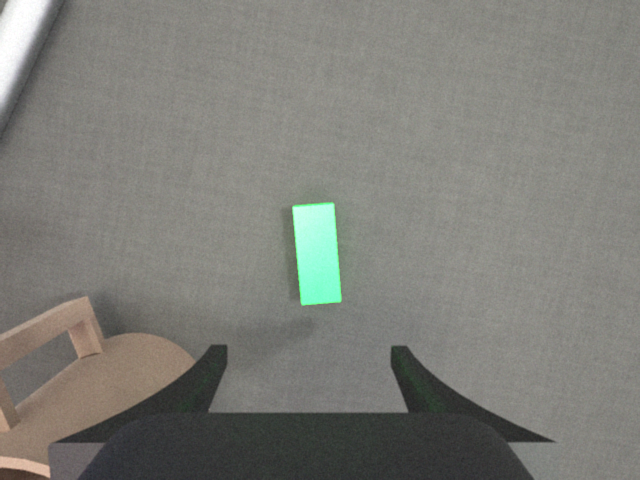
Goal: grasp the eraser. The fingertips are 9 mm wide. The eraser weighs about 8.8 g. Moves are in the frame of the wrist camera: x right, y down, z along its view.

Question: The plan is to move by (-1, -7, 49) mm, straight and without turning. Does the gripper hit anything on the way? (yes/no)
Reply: no
